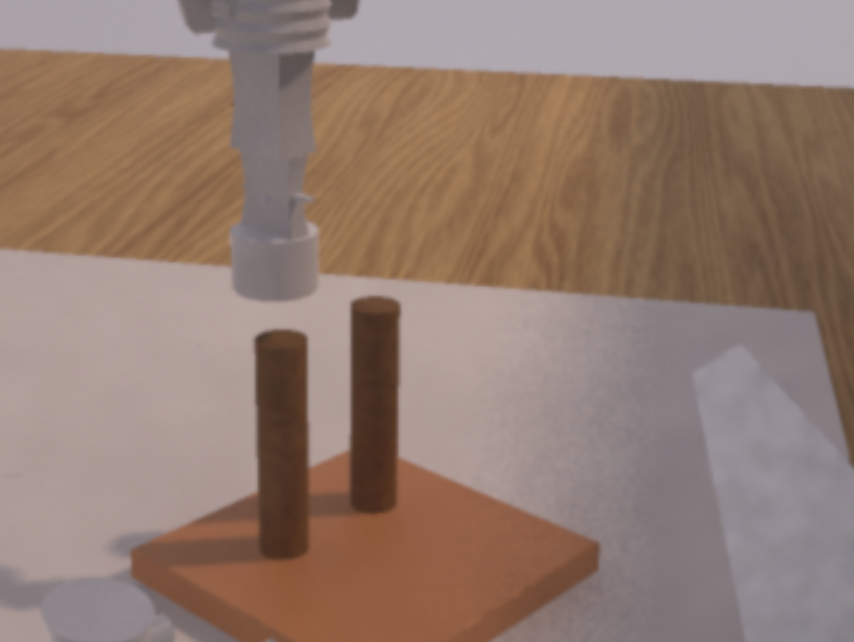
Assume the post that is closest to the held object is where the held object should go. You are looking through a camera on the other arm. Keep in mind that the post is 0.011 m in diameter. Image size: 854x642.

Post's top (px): (281, 338)
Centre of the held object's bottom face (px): (275, 287)
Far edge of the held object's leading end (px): (275, 273)
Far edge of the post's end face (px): (280, 329)
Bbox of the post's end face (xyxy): [254, 329, 307, 348]
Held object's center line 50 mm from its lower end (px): (271, 45)
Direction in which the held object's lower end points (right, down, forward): [-0.01, 0.93, 0.36]
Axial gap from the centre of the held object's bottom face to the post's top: 10 mm
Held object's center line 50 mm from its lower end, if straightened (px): (271, 45)
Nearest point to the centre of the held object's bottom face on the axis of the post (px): (280, 295)
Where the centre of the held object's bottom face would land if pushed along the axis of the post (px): (276, 330)
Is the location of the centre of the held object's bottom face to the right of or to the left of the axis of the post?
Left
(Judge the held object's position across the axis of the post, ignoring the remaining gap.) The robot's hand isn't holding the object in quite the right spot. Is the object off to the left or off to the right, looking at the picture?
It's off to the left.
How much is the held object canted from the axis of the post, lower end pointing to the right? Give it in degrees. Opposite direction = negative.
0
